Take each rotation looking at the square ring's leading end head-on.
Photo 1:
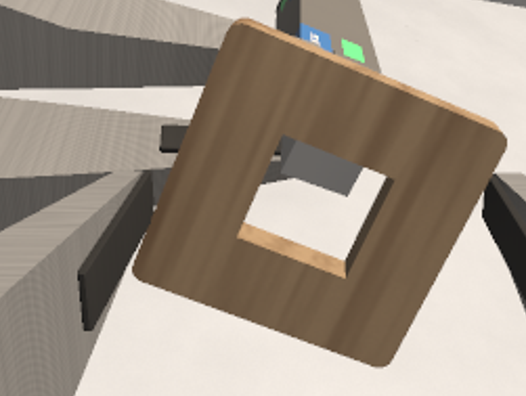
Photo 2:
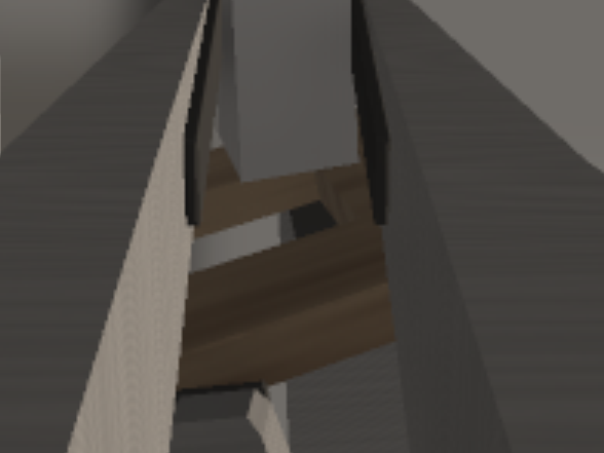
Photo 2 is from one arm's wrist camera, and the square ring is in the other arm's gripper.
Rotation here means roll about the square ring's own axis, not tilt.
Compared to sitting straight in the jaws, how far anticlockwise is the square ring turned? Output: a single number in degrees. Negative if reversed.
23
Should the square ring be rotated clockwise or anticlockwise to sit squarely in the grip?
Clockwise
